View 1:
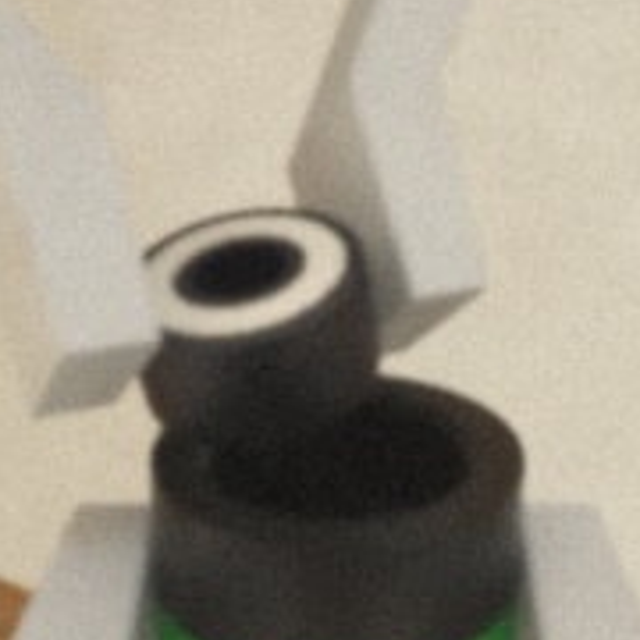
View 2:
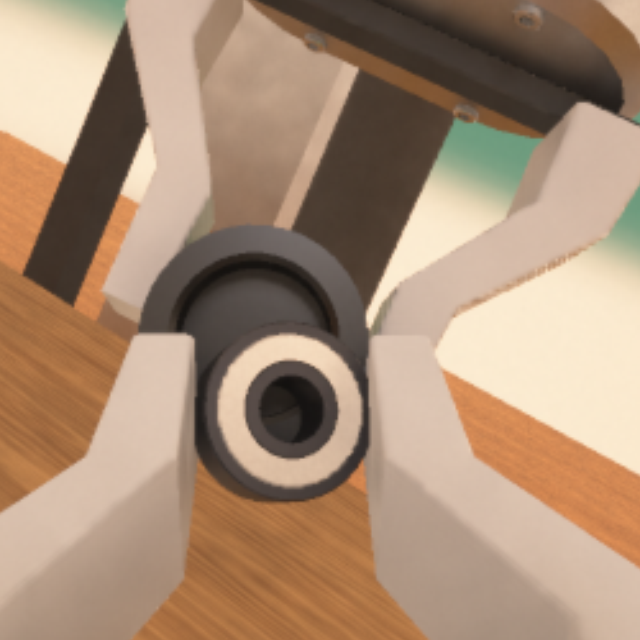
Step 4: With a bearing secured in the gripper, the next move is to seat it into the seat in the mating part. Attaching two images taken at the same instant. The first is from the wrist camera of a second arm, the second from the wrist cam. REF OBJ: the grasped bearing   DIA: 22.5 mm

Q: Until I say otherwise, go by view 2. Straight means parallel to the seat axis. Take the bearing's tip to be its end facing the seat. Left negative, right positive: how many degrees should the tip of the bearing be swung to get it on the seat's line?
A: 14°
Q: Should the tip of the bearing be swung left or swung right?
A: It should be swung right.
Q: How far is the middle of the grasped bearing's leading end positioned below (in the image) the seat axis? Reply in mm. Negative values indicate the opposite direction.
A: +11.0
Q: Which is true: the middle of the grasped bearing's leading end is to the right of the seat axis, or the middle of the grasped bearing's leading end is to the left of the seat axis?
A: Right
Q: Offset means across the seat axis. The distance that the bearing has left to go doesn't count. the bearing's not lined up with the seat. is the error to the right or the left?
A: to the right
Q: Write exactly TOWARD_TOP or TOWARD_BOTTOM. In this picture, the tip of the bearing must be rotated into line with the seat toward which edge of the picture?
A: TOWARD_TOP
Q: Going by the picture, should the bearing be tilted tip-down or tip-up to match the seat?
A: tip-up
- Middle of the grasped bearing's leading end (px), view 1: [263, 368]
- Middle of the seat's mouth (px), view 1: [338, 448]
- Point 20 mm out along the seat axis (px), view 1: [340, 233]
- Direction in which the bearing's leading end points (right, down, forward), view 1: [0.14, 0.83, 0.54]
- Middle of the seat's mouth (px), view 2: [253, 338]
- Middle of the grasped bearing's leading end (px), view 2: [271, 417]
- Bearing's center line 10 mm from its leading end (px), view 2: [289, 409]
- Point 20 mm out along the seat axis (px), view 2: [250, 329]
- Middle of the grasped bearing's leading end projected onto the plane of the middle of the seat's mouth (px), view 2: [271, 416]
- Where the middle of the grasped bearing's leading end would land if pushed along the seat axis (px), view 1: [263, 404]
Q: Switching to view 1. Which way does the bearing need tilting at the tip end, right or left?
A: Left
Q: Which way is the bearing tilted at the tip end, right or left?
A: Right
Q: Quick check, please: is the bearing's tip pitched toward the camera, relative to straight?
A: No
